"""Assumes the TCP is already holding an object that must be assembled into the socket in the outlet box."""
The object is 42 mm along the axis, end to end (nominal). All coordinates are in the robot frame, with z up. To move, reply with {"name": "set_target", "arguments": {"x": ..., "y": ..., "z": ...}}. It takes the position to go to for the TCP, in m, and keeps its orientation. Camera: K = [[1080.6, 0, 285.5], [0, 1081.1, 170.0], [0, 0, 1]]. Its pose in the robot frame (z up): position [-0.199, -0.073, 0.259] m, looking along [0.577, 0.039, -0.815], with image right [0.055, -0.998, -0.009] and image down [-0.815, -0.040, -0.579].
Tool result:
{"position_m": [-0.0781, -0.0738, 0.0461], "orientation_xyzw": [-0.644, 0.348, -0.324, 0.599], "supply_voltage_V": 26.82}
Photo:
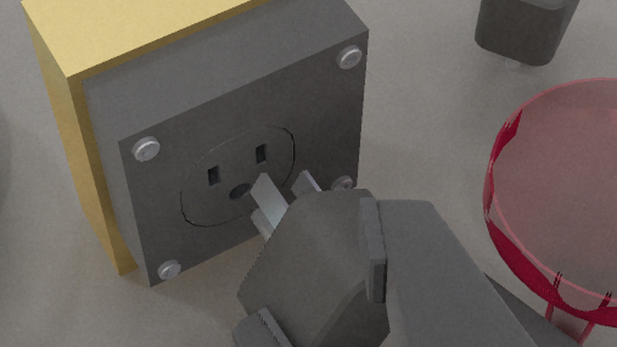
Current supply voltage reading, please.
26.82 V

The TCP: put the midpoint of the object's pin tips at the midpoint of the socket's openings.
{"name": "set_target", "arguments": {"x": -0.0745, "y": -0.0664, "z": 0.0475}}

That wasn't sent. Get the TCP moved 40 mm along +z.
{"name": "set_target", "arguments": {"x": -0.0781, "y": -0.0738, "z": 0.0861}}
